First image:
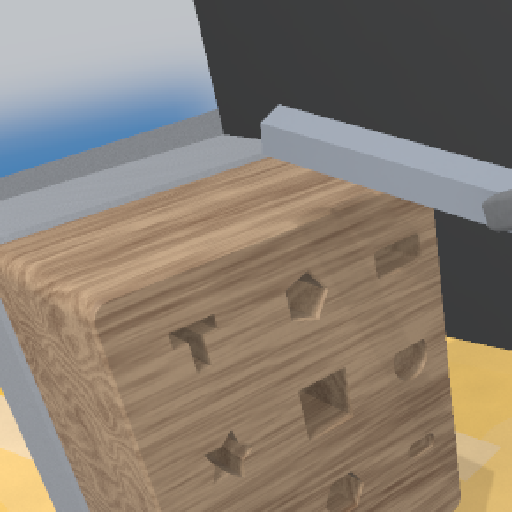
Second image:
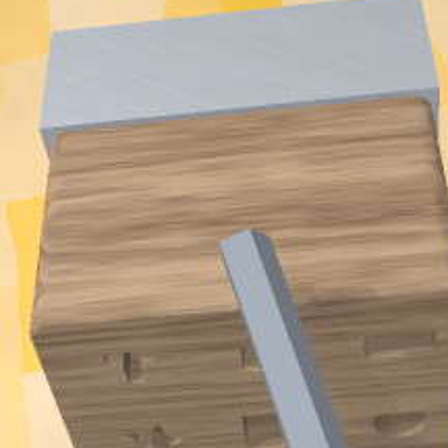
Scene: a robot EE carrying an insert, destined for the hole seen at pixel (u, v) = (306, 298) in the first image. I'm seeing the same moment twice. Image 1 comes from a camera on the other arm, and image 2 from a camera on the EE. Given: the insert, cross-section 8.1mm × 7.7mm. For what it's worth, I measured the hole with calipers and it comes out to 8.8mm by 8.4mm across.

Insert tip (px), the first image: (275, 132)
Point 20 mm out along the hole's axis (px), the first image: (379, 323)
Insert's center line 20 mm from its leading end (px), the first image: (379, 163)
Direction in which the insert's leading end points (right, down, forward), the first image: [-0.83, -0.38, 0.40]
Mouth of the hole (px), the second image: (265, 356)
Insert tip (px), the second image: (242, 244)
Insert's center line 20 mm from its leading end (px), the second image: (282, 356)
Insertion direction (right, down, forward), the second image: [-0.02, -0.78, 0.63]
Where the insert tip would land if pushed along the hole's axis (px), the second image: (242, 237)
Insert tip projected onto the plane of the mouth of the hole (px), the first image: (270, 132)
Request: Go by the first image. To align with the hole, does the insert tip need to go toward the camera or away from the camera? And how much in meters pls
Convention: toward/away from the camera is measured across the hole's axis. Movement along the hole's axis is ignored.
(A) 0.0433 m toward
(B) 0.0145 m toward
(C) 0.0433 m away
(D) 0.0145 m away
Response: D
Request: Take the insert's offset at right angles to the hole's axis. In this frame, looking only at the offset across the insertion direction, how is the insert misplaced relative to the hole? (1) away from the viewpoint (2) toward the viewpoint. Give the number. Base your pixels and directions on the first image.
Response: 2
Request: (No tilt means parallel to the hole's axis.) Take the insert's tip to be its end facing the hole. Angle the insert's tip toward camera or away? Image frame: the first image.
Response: away
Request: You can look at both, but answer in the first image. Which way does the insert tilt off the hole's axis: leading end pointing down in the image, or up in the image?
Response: Up
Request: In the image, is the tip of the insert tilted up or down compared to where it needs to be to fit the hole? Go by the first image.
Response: up
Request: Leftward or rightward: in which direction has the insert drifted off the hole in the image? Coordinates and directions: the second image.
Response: Leftward
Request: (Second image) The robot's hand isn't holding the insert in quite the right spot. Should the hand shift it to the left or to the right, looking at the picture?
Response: It should shift it to the right.
